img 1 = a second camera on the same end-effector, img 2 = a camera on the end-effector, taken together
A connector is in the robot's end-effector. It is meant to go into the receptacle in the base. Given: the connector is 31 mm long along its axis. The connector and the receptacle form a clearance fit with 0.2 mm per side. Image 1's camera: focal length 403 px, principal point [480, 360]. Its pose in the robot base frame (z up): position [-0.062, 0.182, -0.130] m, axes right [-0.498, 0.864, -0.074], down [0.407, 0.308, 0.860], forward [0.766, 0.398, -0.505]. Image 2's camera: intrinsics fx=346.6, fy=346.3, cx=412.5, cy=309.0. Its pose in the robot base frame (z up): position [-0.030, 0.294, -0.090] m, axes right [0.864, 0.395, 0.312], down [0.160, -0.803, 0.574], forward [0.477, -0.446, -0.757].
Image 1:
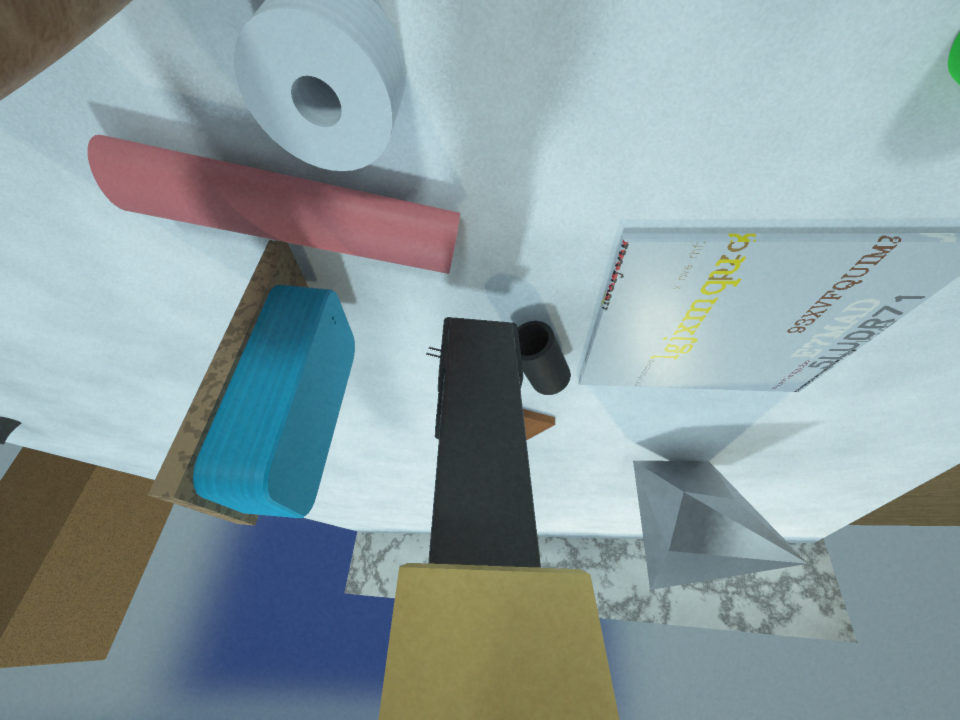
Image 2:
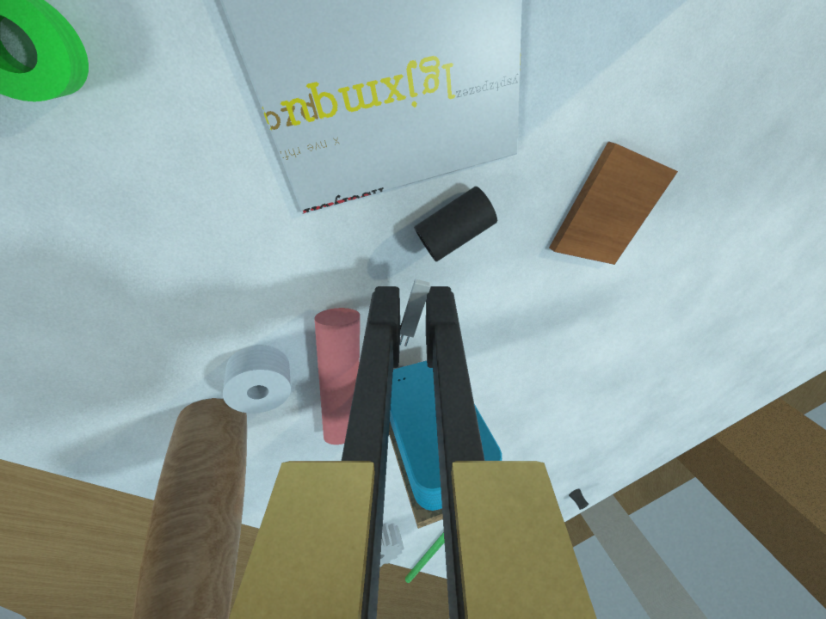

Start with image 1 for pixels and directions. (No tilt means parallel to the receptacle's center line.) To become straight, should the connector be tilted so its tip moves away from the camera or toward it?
It should be tilted so its tip moves away from the camera.
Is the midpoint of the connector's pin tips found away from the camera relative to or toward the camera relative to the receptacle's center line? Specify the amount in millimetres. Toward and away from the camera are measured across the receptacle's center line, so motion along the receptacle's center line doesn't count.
4.4 mm toward
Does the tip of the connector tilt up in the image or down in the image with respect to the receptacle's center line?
Up
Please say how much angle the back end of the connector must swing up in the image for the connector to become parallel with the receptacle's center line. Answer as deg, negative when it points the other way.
9.5
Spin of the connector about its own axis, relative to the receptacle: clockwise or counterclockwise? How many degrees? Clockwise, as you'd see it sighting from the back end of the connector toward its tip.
Hard to tell from this view: probably between 27.0 degrees clockwise and 10.0 degrees counterclockwise. I'd look again from closer, or from another side.
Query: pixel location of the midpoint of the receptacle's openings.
[334, 320]
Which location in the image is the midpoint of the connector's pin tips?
[427, 350]
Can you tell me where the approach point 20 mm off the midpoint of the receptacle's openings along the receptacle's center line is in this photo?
[397, 326]
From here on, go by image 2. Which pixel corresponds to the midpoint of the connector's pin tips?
[402, 345]
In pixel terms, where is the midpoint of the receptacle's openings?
[401, 379]
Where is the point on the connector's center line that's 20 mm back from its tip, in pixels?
[415, 305]
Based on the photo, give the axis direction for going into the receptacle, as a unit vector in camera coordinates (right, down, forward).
[0.04, 0.79, 0.61]
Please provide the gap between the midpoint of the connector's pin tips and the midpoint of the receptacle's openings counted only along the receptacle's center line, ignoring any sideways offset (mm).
30.4
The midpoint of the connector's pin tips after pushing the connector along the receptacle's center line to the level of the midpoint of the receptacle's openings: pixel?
[406, 391]
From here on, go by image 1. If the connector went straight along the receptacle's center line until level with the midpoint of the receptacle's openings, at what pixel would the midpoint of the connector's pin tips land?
[327, 341]
